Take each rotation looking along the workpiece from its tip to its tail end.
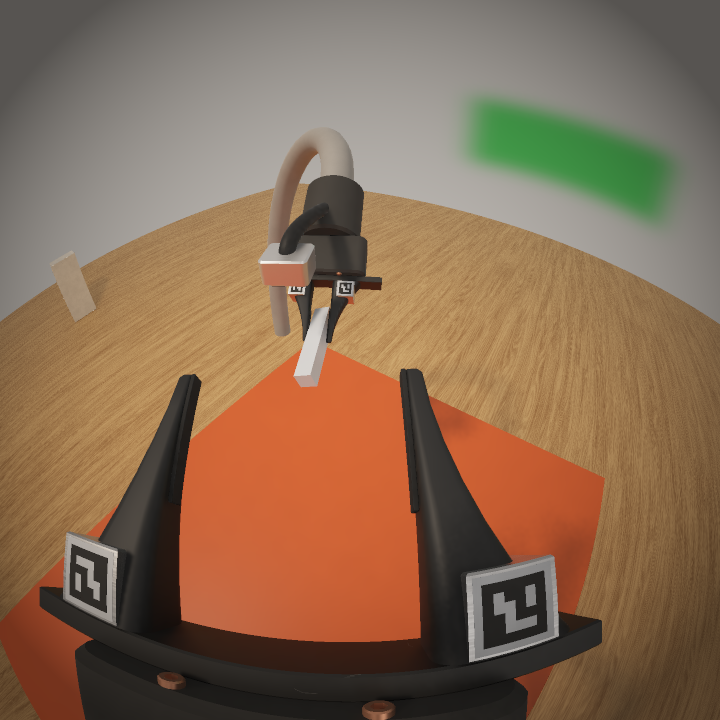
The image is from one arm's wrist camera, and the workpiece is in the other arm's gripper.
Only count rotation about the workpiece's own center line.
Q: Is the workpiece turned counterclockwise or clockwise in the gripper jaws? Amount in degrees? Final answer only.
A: 16° counterclockwise
